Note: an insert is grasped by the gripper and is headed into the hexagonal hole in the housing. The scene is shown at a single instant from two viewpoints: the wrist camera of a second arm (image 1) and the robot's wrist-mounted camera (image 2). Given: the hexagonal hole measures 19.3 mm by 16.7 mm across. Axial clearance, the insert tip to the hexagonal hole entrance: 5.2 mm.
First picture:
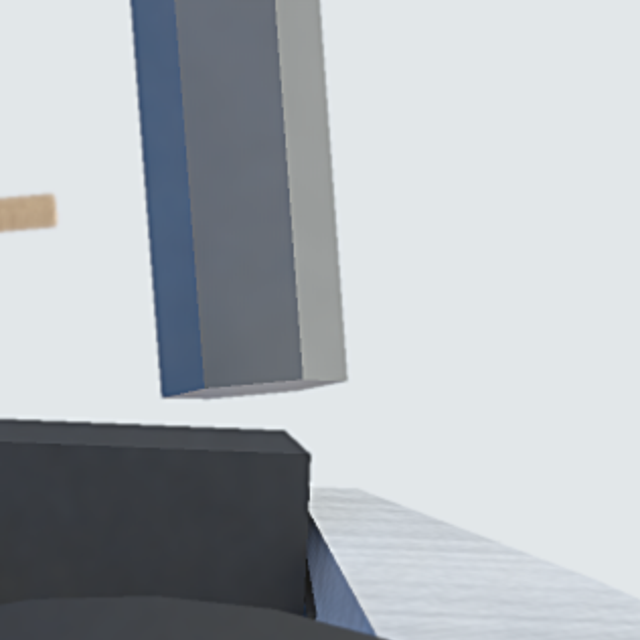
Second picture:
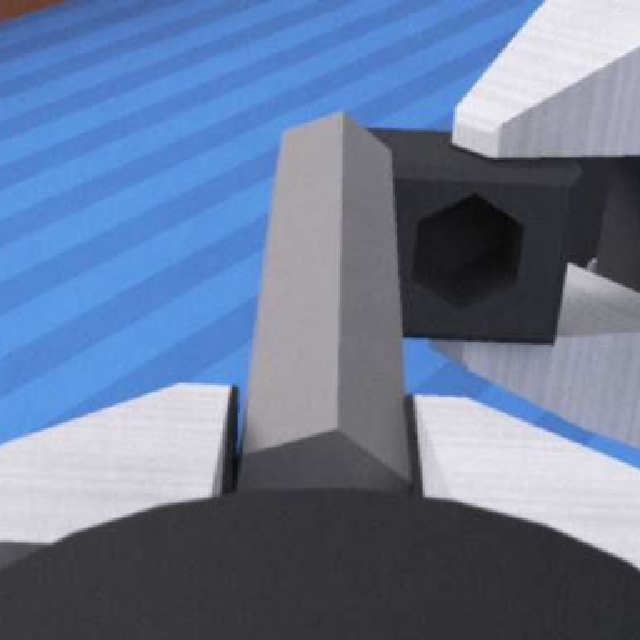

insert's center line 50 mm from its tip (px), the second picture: (324, 333)
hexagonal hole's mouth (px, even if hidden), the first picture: (128, 429)
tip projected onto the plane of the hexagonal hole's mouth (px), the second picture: (330, 161)
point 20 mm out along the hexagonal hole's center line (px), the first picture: (138, 194)
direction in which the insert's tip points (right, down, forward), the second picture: [0.07, -0.58, 0.81]
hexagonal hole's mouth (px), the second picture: (467, 253)
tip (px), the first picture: (253, 390)
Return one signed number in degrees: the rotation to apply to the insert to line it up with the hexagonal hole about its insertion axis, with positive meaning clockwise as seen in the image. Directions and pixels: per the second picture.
-7.3
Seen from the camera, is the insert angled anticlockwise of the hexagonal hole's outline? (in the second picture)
No
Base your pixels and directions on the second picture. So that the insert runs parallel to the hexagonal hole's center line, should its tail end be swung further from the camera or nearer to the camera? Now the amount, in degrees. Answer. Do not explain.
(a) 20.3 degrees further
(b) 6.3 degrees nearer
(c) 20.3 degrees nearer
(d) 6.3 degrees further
b
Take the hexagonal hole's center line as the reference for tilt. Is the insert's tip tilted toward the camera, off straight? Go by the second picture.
Yes.
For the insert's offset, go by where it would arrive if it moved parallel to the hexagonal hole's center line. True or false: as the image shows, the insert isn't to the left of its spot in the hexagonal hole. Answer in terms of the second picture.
False
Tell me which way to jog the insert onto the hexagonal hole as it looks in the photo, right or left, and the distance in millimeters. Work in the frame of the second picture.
Right, 17.5 millimeters
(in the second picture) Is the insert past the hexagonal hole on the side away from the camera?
No
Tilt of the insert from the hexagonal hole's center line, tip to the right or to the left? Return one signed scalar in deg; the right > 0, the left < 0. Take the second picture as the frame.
3.4
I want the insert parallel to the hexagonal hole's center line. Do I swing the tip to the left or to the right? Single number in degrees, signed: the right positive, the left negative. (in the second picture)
-3.4
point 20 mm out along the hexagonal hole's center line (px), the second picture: (483, 297)
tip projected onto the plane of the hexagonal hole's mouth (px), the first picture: (251, 442)
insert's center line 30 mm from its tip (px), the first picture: (230, 88)
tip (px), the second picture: (330, 170)
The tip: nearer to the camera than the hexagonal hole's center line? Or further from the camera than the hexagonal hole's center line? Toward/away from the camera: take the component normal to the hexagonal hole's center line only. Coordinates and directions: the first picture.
further
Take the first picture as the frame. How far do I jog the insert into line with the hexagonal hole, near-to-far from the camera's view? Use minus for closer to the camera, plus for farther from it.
-23.7 mm
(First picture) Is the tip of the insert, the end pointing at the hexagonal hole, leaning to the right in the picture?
Yes
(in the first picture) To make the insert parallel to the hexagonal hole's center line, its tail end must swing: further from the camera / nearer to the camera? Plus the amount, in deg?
nearer, 0.8 degrees
